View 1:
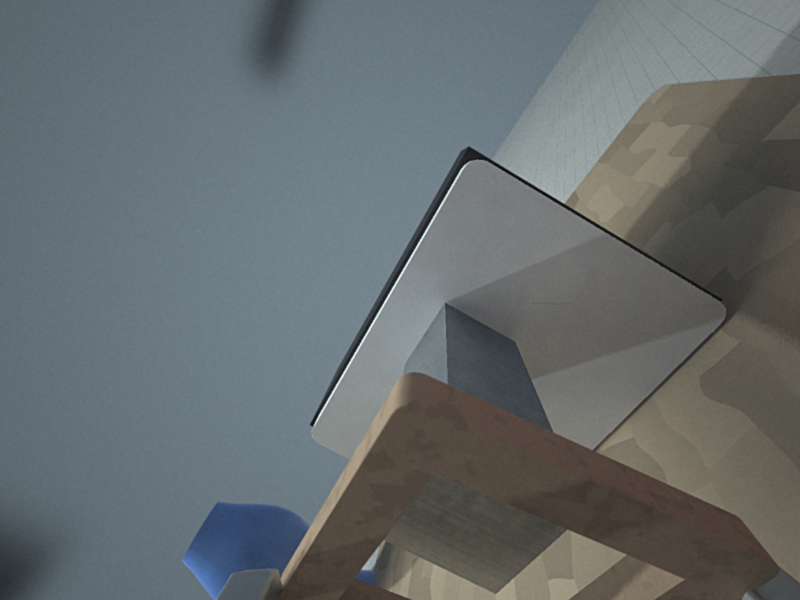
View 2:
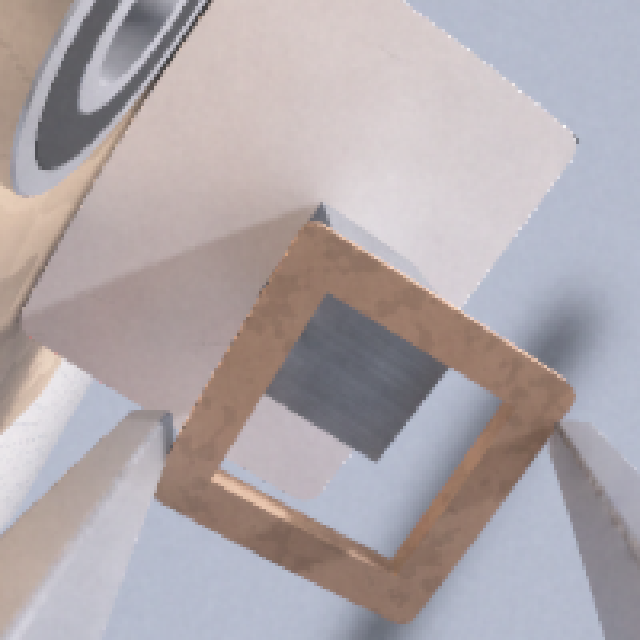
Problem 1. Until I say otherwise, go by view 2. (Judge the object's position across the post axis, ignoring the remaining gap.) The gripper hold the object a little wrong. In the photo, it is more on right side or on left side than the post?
Left side
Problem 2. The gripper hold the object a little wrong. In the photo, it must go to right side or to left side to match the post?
Right side
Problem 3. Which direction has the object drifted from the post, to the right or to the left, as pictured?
It has drifted to the left.
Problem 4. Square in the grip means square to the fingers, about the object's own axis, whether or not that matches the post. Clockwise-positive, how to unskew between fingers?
-31.0°
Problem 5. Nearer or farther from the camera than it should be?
farther
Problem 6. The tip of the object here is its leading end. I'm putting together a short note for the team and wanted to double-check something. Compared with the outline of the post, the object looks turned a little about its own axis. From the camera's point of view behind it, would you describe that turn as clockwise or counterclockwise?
Counterclockwise
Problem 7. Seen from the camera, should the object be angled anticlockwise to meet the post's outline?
No
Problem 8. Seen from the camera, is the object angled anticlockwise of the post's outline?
Yes
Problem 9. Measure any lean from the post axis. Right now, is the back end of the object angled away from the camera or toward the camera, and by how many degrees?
Toward the camera, 3.6 degrees
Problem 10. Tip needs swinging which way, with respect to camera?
Toward the camera.
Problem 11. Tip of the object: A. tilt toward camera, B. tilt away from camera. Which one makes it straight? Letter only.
A
